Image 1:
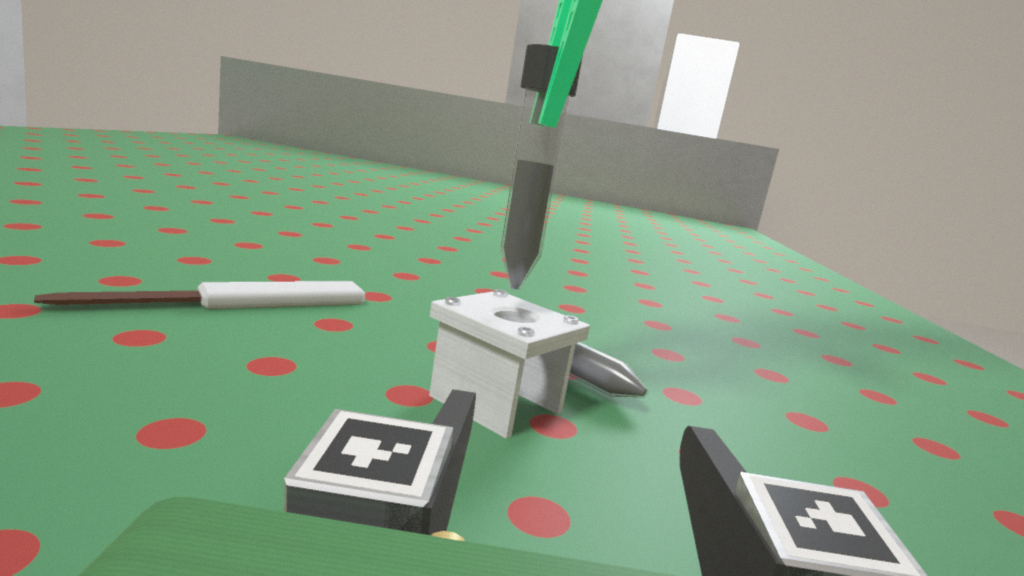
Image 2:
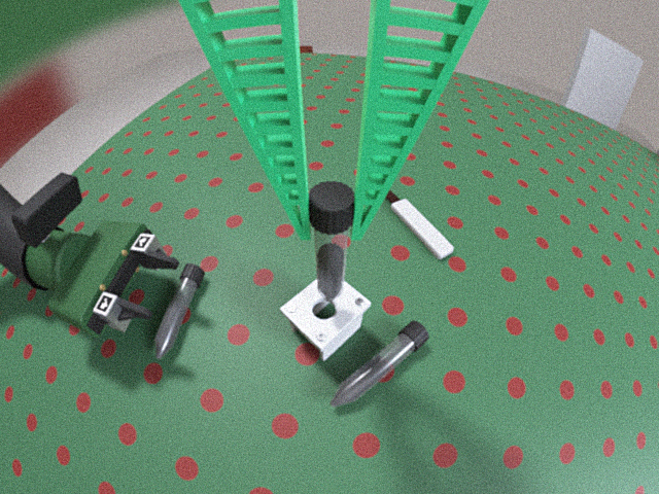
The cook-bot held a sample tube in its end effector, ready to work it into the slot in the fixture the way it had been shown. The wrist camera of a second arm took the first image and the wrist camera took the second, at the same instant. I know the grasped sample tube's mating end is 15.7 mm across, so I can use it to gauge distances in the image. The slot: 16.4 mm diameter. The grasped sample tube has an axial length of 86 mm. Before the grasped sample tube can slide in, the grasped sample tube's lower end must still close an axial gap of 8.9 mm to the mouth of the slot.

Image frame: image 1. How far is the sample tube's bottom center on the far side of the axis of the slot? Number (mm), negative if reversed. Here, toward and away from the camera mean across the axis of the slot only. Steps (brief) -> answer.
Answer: Image 1: bottom at (514, 288), slot at (515, 314)
Image 2: bottom at (330, 299), slot at (323, 307)
Let g be the gap along the axis, d the offset away from image 1's camera, and s the offset to the right in image 1
s ≈ -2.0 mm
In image 1 it looks 9.7 mm out along the axis: 0.96 g + 0.29 d = 9.7
In image 2 it looks 4.3 mm across the axis (right is positive): 0.98 d - 0.19 s = 4.3
Solving: g = 8.9 mm, d = 4.0 mm
So: 4.0
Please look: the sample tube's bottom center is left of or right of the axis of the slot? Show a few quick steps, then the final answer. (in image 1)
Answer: Bottom at (514, 288), slot at (515, 314)
Gap along the axis ≈ 8.9 mm
Pushed straight in, it lands at (510, 310)
Its miss has a component of 5.2 px left
Scale that way ≈ 2.63 px/mm
Offset = 5.2 / 2.63 = 2.0 mm
So: Left
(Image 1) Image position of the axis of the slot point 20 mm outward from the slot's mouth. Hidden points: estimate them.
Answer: (524, 263)
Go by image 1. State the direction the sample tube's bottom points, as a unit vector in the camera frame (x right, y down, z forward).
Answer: [-0.16, 0.95, 0.25]
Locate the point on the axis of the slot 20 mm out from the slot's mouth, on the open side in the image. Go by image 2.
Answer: (323, 292)
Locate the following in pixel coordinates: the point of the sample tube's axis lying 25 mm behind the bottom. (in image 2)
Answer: (330, 277)
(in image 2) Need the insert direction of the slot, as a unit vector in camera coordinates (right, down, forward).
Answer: [0.00, 0.64, 0.77]
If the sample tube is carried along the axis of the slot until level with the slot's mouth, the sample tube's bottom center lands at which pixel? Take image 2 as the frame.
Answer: (330, 305)
